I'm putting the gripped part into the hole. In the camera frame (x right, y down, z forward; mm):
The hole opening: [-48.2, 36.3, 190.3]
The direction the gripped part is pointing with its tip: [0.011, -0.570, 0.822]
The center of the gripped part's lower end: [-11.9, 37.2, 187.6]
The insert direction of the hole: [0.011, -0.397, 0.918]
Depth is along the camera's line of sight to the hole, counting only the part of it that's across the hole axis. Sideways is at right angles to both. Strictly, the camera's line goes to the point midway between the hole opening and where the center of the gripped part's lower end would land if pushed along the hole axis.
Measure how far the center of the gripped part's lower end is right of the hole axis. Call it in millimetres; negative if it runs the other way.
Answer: +34.9
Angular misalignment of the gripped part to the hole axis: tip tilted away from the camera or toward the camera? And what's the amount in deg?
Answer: Toward, 11°
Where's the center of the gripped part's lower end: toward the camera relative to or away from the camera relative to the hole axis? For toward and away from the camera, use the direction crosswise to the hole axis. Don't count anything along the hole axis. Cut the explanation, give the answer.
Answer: Toward
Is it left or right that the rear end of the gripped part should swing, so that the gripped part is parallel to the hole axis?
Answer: Left
